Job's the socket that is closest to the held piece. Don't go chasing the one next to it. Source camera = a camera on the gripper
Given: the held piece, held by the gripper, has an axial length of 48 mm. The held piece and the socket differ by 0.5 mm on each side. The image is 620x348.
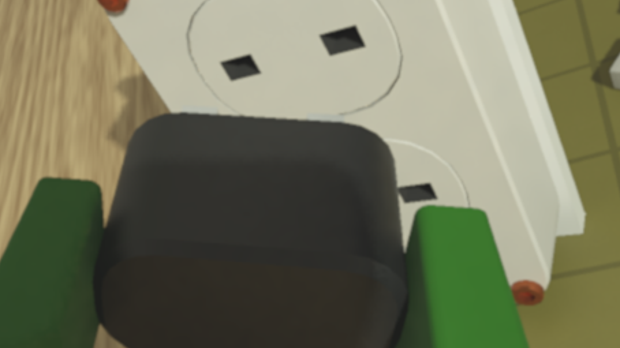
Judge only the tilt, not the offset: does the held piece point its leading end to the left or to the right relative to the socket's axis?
Left
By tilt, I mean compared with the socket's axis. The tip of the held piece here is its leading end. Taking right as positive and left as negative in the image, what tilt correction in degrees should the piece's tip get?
11°
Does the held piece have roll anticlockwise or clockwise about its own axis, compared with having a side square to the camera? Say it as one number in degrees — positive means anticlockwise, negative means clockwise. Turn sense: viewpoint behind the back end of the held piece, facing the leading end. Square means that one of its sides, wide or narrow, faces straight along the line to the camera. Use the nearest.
0
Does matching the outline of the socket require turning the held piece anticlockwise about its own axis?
Yes
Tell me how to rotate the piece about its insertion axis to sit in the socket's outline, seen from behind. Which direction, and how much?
Counterclockwise, 30 degrees
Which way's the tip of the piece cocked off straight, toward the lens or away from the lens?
Away
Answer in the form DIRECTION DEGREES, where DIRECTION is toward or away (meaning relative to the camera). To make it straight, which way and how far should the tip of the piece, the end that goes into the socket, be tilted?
toward 12
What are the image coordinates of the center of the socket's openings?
(289, 54)
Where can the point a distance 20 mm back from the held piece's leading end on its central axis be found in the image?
(255, 188)
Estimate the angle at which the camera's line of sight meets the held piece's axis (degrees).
34
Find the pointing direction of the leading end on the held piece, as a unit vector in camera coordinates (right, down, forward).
[0.15, -0.69, 0.71]
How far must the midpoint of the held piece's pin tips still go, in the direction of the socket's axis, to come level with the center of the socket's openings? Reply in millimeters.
18.4 mm
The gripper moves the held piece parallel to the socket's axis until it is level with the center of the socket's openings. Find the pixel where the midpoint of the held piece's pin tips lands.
(289, 54)
